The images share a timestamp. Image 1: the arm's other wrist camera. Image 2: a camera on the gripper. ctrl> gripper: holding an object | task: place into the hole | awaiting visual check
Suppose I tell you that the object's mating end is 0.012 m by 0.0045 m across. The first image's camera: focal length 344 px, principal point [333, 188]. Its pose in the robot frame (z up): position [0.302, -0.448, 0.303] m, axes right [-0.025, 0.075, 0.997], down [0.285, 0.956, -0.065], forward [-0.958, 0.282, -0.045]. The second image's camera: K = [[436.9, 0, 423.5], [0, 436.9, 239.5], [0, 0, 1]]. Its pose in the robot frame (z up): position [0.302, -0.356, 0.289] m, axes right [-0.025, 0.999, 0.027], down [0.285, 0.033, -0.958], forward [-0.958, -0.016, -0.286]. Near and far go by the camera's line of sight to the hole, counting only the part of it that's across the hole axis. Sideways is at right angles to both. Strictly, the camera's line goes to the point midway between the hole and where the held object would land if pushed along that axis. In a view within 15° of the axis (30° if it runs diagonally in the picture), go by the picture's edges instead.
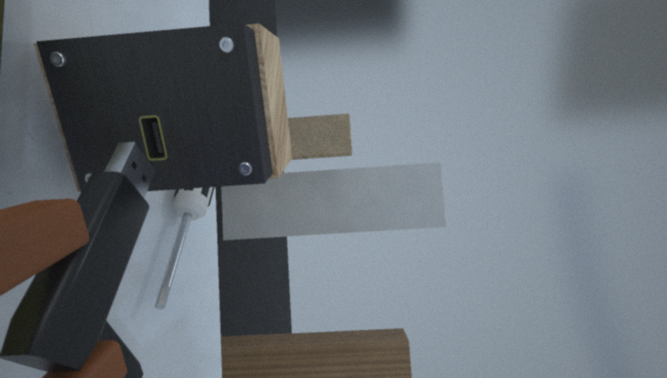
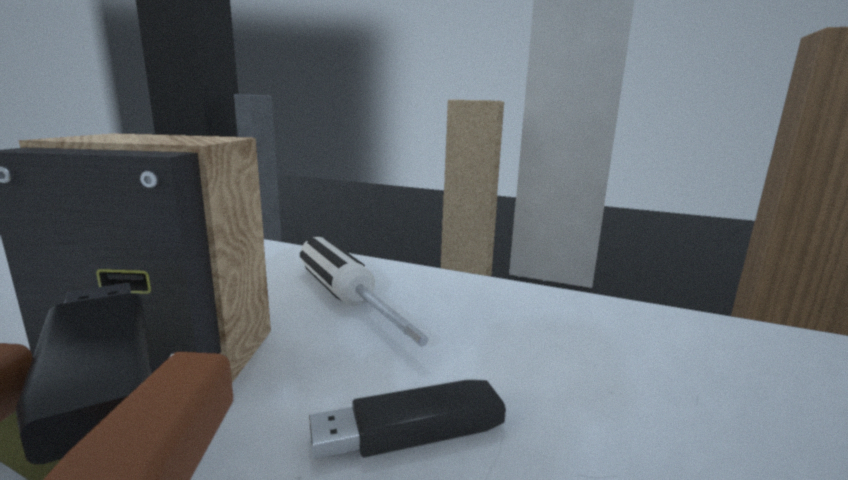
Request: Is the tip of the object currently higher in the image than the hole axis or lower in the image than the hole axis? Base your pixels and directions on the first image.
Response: lower

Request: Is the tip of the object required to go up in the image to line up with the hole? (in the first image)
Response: yes

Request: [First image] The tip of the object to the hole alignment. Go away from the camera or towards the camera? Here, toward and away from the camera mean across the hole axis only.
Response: away

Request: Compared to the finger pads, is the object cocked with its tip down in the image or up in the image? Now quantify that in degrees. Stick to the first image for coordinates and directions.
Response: 35.0° up

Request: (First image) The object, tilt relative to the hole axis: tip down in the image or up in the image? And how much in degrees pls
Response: 34.0° up

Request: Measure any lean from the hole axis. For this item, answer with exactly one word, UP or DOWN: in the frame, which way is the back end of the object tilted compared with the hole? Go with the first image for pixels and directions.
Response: DOWN
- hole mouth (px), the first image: [153, 138]
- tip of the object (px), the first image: [138, 157]
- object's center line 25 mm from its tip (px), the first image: [102, 233]
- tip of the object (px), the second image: [100, 295]
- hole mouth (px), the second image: [123, 281]
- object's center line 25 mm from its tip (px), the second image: [96, 341]
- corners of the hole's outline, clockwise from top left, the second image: [98, 271], [145, 273], [148, 291], [102, 289]
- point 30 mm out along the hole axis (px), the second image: [22, 337]
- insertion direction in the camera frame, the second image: [0.02, -0.29, 0.96]
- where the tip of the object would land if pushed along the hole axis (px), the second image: [136, 275]
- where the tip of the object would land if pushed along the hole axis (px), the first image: [161, 149]

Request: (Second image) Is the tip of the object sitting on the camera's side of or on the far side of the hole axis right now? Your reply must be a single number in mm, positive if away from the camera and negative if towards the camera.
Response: -4

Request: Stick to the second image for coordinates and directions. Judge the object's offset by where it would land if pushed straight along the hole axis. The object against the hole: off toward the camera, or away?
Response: toward the camera
